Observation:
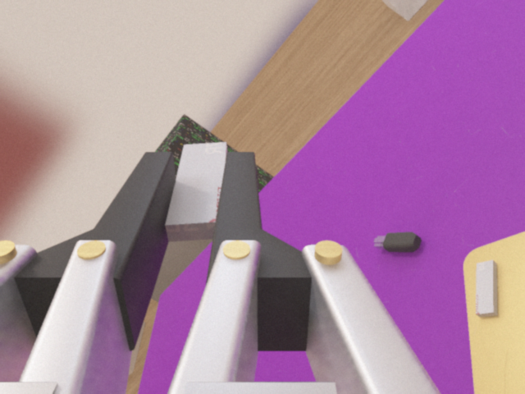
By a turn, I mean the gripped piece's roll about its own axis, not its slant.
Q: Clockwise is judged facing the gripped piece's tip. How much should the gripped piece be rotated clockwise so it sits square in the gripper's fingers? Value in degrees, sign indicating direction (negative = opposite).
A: -3
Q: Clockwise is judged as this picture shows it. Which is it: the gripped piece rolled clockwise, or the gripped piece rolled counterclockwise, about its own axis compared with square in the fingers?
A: counterclockwise
